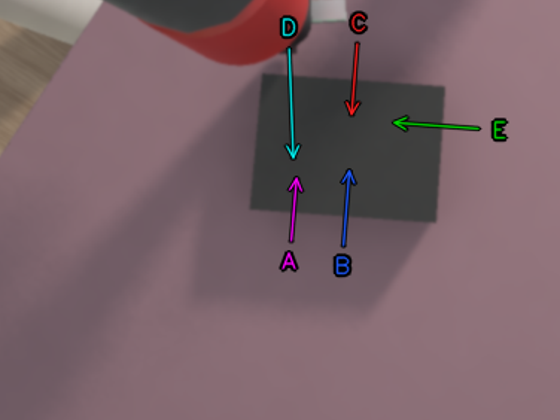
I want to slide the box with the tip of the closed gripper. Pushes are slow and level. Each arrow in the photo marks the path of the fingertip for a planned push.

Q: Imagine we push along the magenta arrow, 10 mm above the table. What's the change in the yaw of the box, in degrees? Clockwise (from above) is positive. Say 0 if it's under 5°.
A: 15
